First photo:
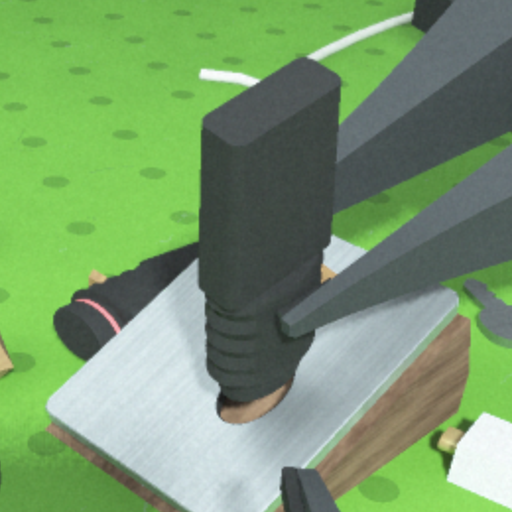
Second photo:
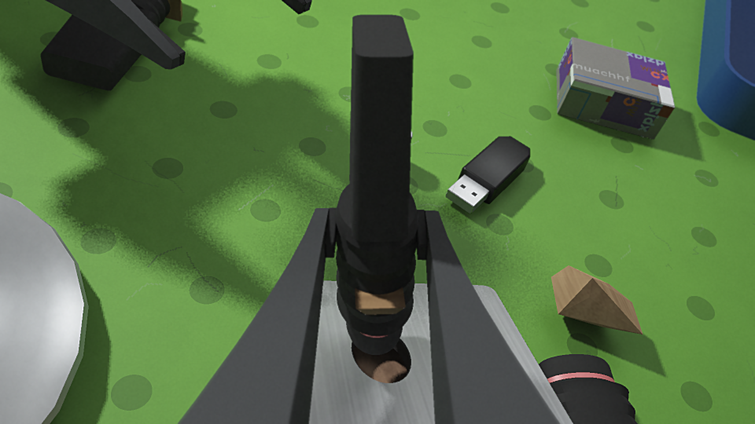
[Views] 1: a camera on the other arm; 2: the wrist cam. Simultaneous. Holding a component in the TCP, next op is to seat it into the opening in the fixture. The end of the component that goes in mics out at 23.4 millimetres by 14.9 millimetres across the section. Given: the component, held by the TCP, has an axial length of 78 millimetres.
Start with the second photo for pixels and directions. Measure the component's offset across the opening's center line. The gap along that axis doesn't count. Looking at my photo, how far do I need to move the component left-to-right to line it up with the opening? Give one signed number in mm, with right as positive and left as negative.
+3 mm
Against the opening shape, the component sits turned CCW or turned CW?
CW
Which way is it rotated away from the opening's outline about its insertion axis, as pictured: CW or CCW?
CW
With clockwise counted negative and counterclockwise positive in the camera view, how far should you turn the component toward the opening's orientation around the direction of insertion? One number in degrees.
+6°
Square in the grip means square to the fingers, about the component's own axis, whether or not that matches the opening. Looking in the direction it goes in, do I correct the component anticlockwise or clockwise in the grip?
clockwise
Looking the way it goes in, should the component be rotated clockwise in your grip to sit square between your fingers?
Yes
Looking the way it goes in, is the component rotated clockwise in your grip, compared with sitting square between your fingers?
No
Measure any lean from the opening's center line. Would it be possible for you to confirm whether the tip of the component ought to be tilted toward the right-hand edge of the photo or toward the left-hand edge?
It ought to be tilted toward the left-hand edge.
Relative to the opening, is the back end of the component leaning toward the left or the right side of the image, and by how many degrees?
Toward the left side, 6 degrees
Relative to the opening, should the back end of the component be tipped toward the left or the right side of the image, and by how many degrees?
Toward the right side, 6 degrees
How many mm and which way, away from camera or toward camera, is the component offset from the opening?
1 mm toward the camera.
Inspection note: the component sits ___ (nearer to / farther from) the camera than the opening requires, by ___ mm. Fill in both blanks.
Nearer to, 1 mm
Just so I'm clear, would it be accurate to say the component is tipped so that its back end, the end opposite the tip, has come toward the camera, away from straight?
Yes
